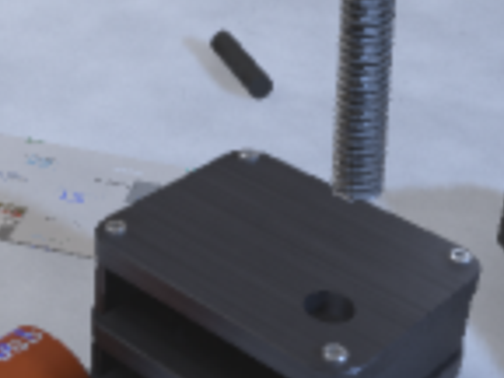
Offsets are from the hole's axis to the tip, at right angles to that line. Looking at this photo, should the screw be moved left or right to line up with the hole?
It should be moved left.
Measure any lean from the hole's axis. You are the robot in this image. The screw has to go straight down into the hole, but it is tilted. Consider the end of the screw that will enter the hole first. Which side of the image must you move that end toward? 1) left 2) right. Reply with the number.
1
